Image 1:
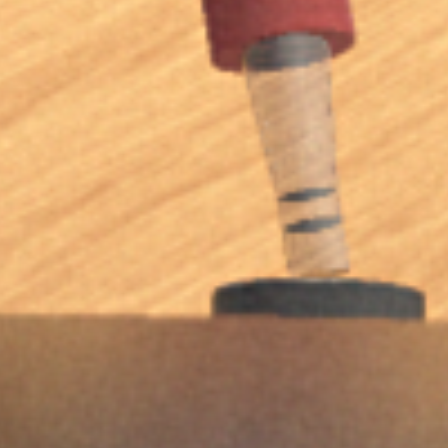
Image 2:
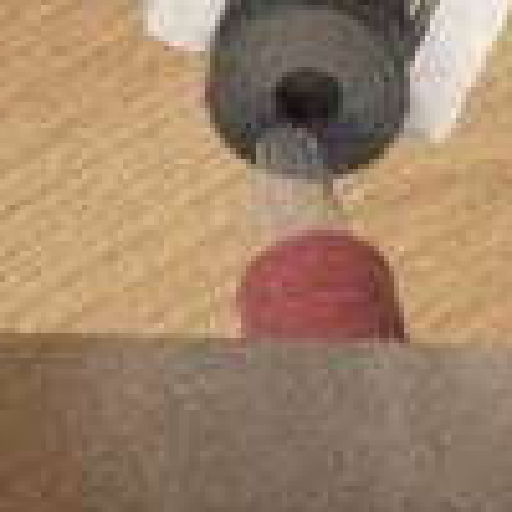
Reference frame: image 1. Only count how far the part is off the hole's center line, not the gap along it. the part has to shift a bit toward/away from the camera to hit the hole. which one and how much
toward, 4.7 mm

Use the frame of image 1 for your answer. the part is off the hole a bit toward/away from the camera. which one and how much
away, 4.7 mm

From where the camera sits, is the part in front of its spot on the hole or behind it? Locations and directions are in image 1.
behind

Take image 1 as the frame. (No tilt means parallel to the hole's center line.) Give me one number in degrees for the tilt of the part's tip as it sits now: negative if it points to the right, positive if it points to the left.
-10°

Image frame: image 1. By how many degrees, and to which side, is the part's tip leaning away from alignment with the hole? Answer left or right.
10 degrees, right
